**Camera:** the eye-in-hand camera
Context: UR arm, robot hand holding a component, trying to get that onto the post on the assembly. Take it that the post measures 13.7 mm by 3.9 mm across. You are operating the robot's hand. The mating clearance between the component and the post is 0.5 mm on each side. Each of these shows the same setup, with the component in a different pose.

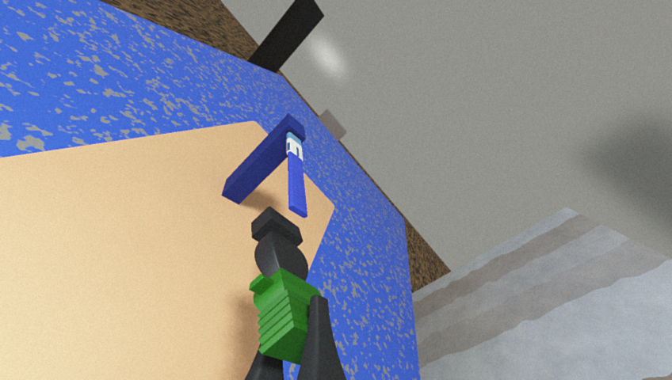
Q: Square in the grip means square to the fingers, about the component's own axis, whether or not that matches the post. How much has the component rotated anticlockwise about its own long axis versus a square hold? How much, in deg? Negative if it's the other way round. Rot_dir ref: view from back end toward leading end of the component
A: -5
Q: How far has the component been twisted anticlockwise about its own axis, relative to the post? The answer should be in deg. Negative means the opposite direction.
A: -6
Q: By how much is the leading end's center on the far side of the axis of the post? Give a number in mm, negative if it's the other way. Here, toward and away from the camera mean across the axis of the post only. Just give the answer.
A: +7.4
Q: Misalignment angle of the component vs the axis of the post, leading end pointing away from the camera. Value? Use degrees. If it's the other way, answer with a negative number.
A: +10
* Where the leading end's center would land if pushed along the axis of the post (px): (276,221)

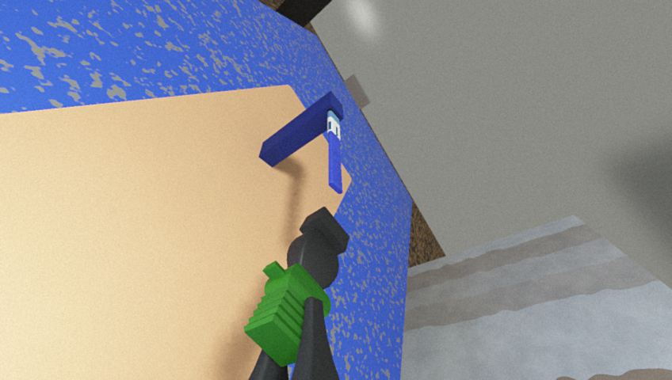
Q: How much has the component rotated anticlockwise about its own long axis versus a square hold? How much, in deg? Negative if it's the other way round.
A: -1
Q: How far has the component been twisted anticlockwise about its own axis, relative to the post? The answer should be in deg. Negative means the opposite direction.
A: +3
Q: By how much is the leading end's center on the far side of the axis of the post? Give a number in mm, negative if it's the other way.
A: -2.3
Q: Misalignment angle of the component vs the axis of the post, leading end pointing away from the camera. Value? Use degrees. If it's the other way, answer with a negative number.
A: +22
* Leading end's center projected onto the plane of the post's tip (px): (327,186)

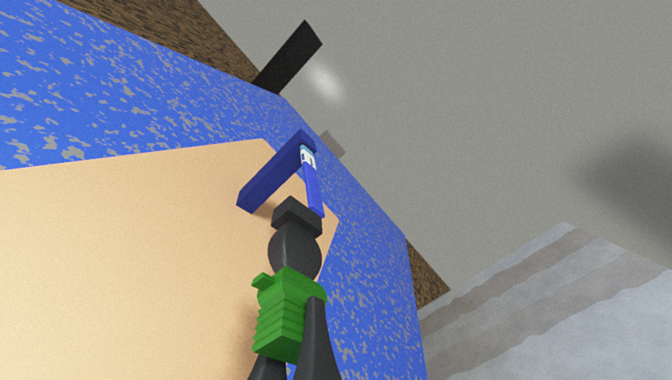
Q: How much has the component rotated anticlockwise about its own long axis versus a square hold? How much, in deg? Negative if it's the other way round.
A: +1
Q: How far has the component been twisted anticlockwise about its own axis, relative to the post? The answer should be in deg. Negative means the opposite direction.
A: 0
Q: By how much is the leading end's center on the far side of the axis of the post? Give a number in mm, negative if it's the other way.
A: -9.8
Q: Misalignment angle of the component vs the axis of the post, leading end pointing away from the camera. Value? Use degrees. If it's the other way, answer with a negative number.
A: -1
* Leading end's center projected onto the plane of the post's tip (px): (297,202)

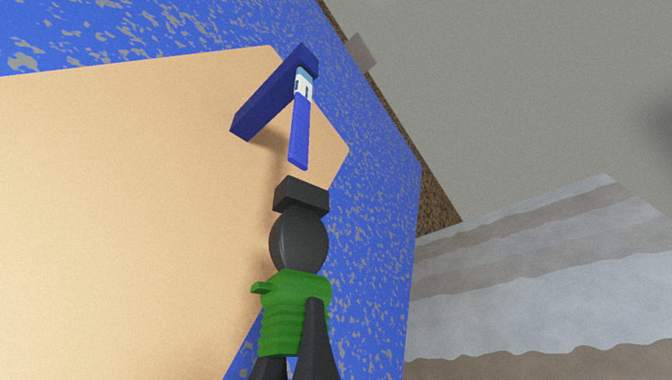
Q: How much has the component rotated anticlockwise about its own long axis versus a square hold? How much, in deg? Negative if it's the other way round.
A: +12
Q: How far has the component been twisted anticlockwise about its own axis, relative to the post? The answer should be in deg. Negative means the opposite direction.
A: +11
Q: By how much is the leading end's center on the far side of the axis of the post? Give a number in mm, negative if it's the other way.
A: +2.7
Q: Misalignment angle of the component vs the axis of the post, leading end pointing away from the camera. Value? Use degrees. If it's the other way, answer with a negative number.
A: 0
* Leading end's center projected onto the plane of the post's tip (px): (303,168)

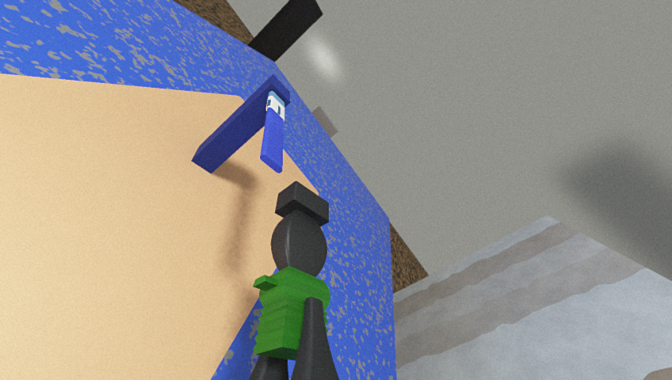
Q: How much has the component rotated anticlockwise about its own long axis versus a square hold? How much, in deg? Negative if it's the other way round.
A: 0
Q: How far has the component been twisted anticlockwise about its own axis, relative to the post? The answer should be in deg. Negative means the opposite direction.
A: +5
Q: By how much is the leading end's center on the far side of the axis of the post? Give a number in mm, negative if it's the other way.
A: +19.9
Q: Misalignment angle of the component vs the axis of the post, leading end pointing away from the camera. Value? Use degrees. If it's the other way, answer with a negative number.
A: -8
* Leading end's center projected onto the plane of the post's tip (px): (303,194)

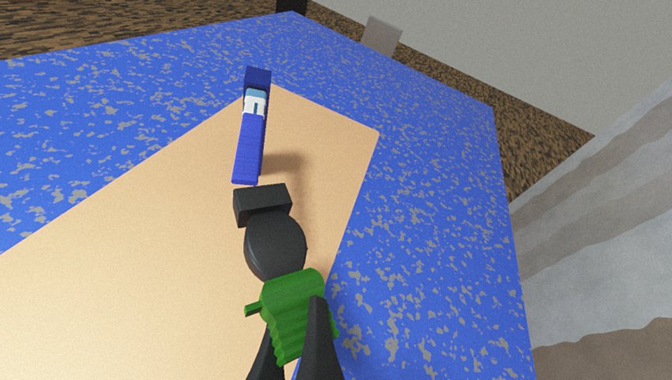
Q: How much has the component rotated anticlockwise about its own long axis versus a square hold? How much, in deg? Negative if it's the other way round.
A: +28
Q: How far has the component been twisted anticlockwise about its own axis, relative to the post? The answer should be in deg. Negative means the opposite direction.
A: -1
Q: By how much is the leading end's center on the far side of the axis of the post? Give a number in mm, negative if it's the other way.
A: -4.3
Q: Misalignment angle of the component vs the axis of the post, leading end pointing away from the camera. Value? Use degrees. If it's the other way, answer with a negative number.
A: -2
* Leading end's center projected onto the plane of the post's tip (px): (260,178)

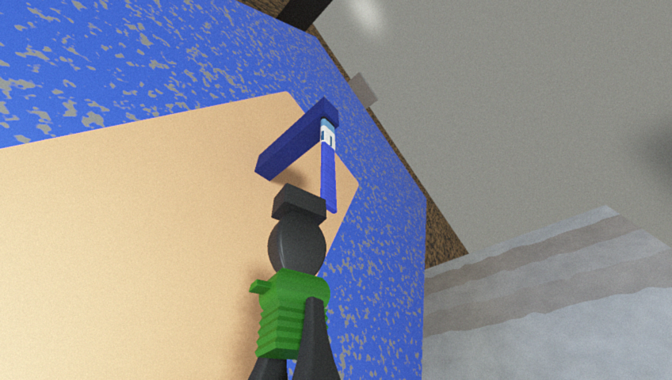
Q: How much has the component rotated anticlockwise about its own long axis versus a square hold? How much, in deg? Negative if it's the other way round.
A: +12
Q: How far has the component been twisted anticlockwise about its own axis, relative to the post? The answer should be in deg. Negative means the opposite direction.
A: +12
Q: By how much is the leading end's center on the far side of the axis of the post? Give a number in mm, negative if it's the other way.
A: -16.1
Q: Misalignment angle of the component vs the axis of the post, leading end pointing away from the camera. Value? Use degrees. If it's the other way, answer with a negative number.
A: 0
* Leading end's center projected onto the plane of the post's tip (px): (301,189)

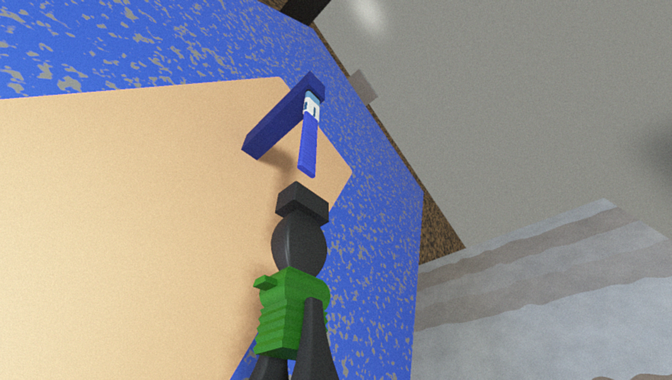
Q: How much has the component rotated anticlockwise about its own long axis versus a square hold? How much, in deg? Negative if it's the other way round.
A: 0
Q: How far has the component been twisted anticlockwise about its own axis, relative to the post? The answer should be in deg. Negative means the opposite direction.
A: 0
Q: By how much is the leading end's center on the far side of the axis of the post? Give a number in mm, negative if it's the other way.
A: 0.0
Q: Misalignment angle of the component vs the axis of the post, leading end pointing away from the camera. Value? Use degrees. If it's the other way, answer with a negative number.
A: 0
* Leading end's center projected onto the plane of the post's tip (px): (306,171)
